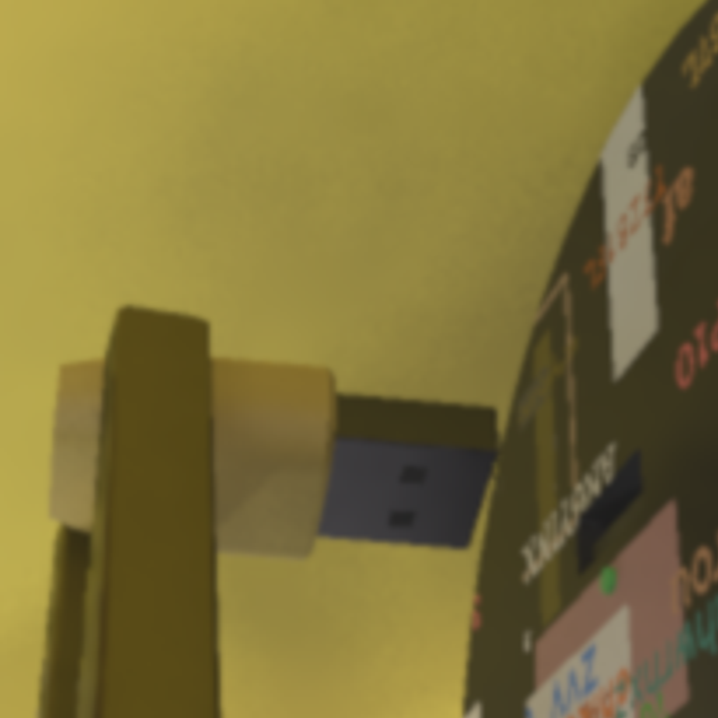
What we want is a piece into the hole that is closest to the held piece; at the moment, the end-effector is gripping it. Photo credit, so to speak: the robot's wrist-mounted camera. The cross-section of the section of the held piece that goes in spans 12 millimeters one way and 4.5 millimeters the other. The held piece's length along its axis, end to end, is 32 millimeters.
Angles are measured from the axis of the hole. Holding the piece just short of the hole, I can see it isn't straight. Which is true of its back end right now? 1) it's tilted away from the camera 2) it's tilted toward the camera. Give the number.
1
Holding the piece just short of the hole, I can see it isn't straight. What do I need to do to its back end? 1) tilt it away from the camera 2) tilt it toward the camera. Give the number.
2
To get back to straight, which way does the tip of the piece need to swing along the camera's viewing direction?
Away from the camera
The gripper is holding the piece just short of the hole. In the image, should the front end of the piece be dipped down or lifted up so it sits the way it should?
down
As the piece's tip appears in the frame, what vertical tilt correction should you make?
Tip tilted down
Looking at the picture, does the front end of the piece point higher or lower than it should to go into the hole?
higher
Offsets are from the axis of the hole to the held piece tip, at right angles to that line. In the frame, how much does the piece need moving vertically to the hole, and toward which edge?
1.1 mm, toward the bottom edge
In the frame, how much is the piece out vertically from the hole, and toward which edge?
1.1 mm, toward the top edge
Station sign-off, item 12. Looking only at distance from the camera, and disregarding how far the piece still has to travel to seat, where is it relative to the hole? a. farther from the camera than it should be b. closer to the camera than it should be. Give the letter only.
a
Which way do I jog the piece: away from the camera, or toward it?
toward
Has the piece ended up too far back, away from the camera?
Yes
